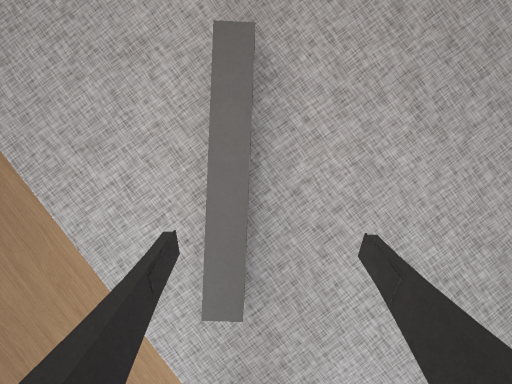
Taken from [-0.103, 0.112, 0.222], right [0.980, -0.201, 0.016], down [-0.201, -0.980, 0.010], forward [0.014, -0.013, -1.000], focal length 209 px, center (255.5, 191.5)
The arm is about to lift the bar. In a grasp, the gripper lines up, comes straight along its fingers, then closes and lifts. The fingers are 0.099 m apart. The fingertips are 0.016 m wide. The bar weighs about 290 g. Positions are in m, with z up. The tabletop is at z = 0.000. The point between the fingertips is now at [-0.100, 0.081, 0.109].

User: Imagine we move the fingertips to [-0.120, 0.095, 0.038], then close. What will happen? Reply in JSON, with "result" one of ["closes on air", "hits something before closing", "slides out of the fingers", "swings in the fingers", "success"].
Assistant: {"result": "closes on air"}

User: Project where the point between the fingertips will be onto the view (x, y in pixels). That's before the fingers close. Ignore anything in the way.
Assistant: [237, 212]

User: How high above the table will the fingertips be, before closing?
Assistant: 0.038 m
